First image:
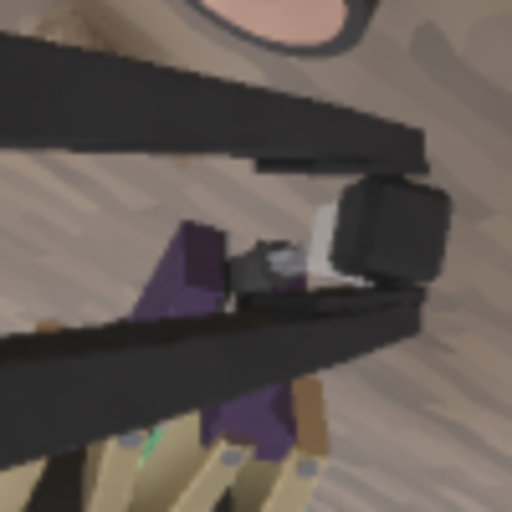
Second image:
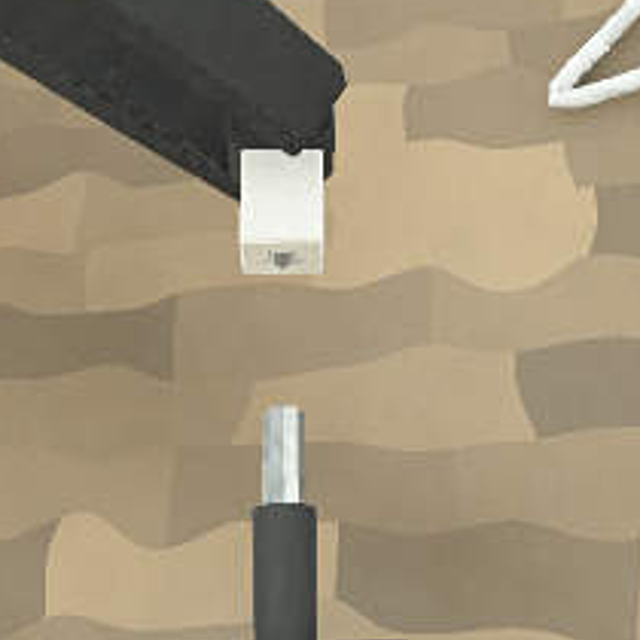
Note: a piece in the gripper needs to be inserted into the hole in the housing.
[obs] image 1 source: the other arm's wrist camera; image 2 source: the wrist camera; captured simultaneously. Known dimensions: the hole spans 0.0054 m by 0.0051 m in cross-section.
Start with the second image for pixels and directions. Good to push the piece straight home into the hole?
Yes. It's lined up and straight, so guide it straight in.
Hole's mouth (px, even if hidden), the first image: (341,245)
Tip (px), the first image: (300,257)
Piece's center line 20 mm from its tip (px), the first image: (260,268)
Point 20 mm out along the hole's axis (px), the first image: (294,258)
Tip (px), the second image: (283,411)
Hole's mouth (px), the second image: (282,259)
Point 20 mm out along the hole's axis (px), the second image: (283,436)
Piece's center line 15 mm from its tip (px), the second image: (284,559)
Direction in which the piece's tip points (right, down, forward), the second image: [-0.02, -0.88, 0.48]
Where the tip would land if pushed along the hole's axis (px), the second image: (282,259)
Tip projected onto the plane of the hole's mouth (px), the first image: (341,245)
